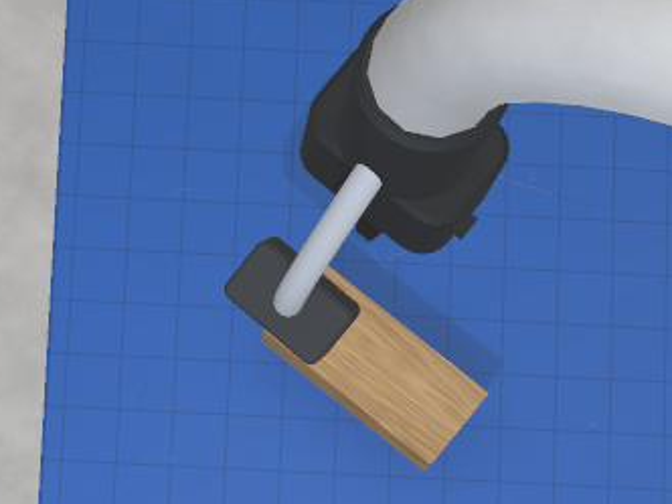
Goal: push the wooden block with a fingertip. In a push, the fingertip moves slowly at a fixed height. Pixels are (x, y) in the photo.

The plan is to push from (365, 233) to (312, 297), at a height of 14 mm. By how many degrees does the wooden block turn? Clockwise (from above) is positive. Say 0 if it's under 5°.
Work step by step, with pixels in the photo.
In the photo, it goes mostly down.
The center of mass is at (373, 366).
The push's line passes left of the center of mass.
Pushing down, left of the center of mass, turns it counterclockwise.
Answer: -13
